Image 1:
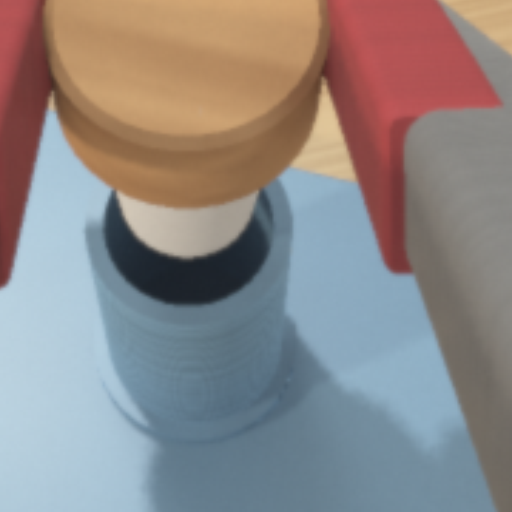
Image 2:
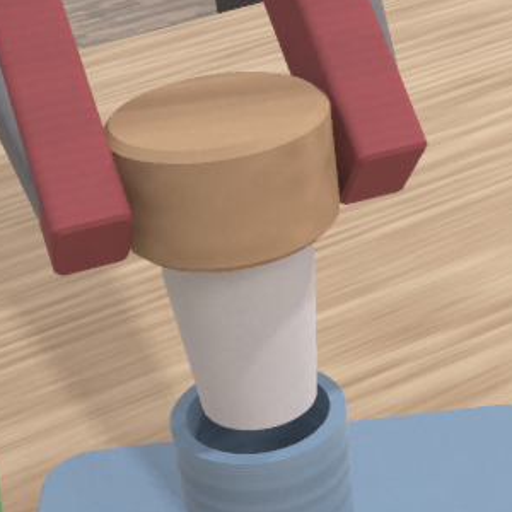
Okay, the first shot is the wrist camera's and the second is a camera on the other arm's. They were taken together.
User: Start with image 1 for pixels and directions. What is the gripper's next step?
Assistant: Move the grasped object 2.1 mm closer to the camera. Then push it straight in.
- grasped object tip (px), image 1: (187, 193)
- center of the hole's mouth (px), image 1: (188, 223)
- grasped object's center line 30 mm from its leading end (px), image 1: (186, 64)
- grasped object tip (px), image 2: (259, 395)
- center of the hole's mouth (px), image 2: (257, 410)
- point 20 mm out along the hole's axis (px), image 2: (239, 277)
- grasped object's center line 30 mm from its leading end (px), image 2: (225, 183)
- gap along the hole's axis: 3.6 mm
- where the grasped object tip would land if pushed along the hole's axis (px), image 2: (262, 418)
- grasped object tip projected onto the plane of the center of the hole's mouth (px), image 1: (187, 206)
